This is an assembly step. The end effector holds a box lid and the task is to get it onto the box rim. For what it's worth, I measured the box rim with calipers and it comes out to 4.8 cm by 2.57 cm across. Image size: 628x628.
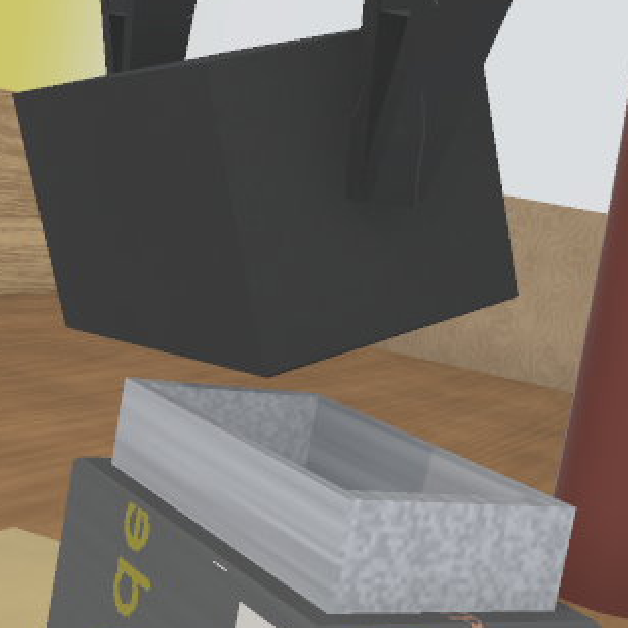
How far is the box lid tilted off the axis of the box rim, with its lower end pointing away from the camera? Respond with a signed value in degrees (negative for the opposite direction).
7

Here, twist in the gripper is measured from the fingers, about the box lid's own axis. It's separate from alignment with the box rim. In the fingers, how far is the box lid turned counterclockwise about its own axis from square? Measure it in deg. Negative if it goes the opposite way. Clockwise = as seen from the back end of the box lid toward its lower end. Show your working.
Across its lower end, its midline runs from (151, 350) to (379, 282)
Square in the fingers, that would run from (150, 349) to (381, 282)
So it's rolled about 1° counterclockwise
Final answer: 1

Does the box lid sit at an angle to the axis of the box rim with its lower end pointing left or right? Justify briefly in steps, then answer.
Lower end at (270, 314)
30 mm back along its center line: (220, 57)
If it were straight, that would be at (315, 58)
The difference has a component of 91.9 px left
At about 8.81 px/mm, that's 91.9 / 8.81 = 10.4 mm
Its back end leans asin(10.4 / 30) = 20° that way, so its lower end points right
Final answer: Right

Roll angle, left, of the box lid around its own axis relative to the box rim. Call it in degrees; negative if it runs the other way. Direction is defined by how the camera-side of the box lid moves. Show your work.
Across its lower end, its midline runs from (151, 350) to (379, 282)
Matched to the box rim, that would run from (151, 350) to (379, 282)
So it's rolled about 0°
Final answer: 0

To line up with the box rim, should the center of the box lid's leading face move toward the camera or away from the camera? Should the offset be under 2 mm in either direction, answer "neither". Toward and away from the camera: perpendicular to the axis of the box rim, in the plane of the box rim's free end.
Toward

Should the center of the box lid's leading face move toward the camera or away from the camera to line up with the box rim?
Toward
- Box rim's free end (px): (329, 436)
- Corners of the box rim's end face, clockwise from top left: (125, 377), (316, 393), (576, 507), (349, 499)
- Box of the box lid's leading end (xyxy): [65, 270, 518, 379]
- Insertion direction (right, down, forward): [-0.18, 0.98, 0.13]
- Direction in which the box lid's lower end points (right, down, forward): [0.18, 0.96, 0.23]
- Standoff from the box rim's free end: 9.2 mm
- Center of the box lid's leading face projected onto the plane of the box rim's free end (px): (256, 391)
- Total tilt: 21°
